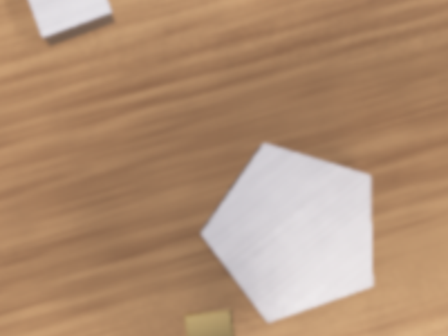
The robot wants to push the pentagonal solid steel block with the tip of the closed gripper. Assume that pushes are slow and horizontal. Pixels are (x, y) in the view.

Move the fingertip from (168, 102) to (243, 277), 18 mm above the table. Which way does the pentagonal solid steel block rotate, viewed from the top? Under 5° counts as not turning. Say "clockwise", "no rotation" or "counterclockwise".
counterclockwise
